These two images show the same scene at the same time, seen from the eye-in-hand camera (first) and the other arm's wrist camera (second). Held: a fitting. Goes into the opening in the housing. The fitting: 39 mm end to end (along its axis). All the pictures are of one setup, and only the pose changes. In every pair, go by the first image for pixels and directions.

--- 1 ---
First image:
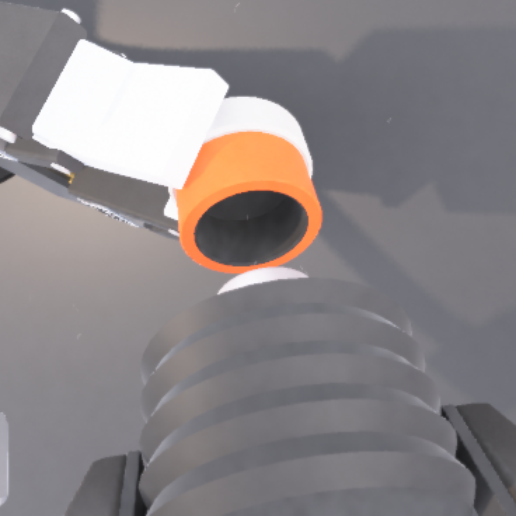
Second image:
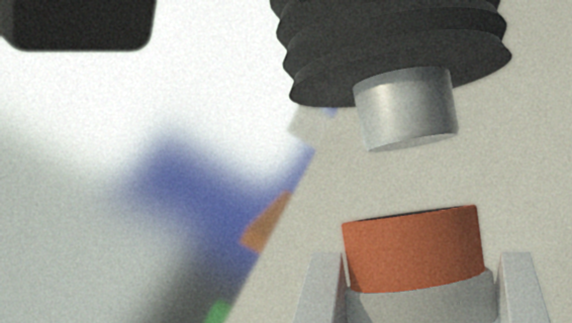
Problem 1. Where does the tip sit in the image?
[265, 299]

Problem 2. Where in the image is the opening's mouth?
[251, 231]

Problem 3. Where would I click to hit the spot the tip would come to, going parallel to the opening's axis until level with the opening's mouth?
[253, 240]

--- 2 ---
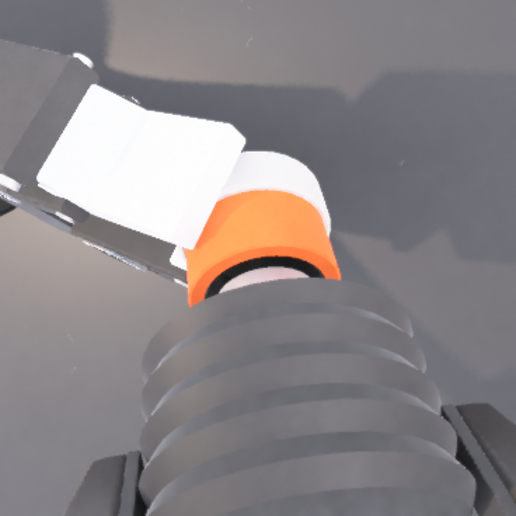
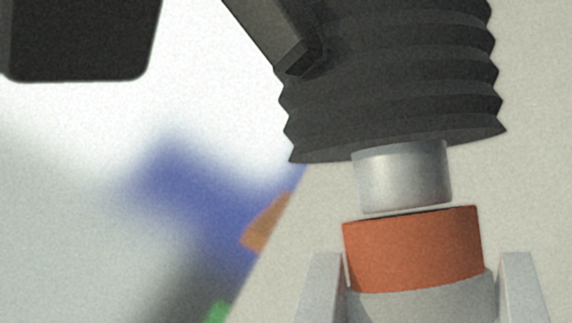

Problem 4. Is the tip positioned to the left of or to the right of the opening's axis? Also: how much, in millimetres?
0 mm

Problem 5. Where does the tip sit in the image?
[266, 299]

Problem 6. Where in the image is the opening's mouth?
[265, 296]

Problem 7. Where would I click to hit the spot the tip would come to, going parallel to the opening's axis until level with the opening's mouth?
[265, 295]
